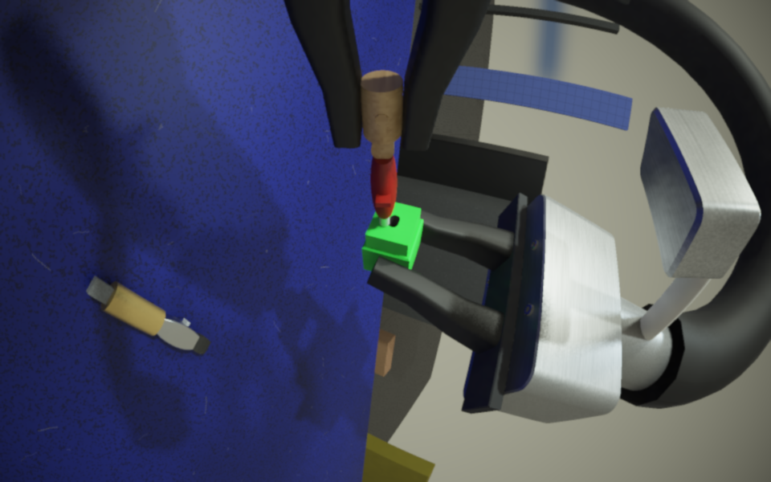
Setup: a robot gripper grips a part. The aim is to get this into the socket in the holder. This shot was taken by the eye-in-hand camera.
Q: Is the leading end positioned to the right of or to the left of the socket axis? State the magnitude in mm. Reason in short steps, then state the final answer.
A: Leading end at x=384, y=220, socket at x=394, y=221
Gap along the axis ≈ 0.3 mm
Pushed straight in, it lands at x=384, y=221
Its miss has a component of 9.4 px to the left
Scale that way ≈ 2.45 px/mm
Offset = 9.4 / 2.45 = 3.8 mm
Final answer: Left, 3.8 mm
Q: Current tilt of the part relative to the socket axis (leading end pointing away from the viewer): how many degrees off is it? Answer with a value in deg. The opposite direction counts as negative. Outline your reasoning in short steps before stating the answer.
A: Leading end at x=384, y=220
50 mm back along its center line: x=382, y=111
If it were straight, that would be at x=384, y=116
The difference has a component of 4.7 px away from the viewer
At about 1.73 px/mm, that's 4.7 / 1.73 = 2.7 mm
Its tail end leans asin(2.7 / 50) = 3° that way, so its leading end points toward the viewer
Final answer: -3
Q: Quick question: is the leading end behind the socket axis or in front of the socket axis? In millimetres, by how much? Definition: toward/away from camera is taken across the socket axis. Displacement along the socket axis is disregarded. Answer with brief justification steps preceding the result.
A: Leading end at x=384, y=220, socket at x=394, y=221
Gap along the axis ≈ 0.3 mm
Pushed straight in, it lands at x=384, y=221
Its miss has a component of 0.5 px toward the viewer
Scale that way ≈ 1.9 px/mm
Offset = 0.5 / 1.9 = 0.3 mm
Final answer: In front, 0.3 mm
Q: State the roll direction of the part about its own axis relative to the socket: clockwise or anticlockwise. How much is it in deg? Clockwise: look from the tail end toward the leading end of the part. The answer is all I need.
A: Anticlockwise, 17 deg
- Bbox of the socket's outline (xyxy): [387, 215, 400, 227]
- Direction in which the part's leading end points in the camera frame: [0.01, 0.63, 0.78]
